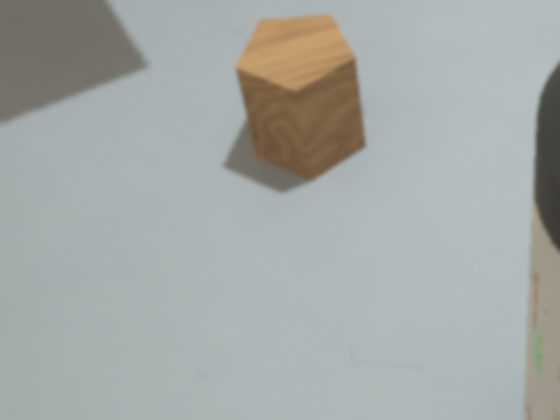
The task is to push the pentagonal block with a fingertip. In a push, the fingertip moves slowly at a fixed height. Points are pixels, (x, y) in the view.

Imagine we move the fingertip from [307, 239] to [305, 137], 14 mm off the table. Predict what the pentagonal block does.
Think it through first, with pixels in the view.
In the view, it goes mostly up.
The center of mass is at [303, 95]. Projected to the push's height, it's at [306, 110].
The push's line passes through the center of mass.
Pushing up, through the center of mass, slides it with almost no turn.
Answer: It slides along with almost no turn.
